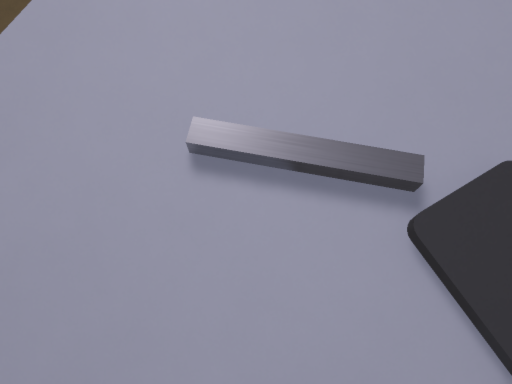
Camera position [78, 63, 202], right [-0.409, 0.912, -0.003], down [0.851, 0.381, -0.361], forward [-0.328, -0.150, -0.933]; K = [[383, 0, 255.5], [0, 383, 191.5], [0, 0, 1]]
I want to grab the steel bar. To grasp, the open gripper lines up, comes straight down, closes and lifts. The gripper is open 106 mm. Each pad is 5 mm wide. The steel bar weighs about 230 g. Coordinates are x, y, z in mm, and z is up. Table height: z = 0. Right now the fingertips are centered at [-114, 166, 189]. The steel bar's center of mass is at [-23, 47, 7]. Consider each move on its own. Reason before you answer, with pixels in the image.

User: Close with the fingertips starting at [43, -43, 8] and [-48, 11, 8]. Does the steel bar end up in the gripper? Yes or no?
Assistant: Open fingertips: [105, 191] and [264, 97]
Their height above the table: 8 mm
Way in: clear.
The fingers overlap it by 5 mm from their tips.
They meet a corner or a slope.
That's too steep for friction to hold.
Answer: No

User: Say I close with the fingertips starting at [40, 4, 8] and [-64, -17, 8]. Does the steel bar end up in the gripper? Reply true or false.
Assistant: Open fingertips: [184, 220] and [233, 62]
Their height above the table: 8 mm
Way in: clear.
The fingers overlap it by 5 mm from their tips.
Width at the pads: 16 mm
Once gripped, the pads press on it head-on.
Weight: about 230 g
Center of mass: [302, 153], 54 mm horizontally from the middle of where it's gripped
The pads can hold that.
Answer: true
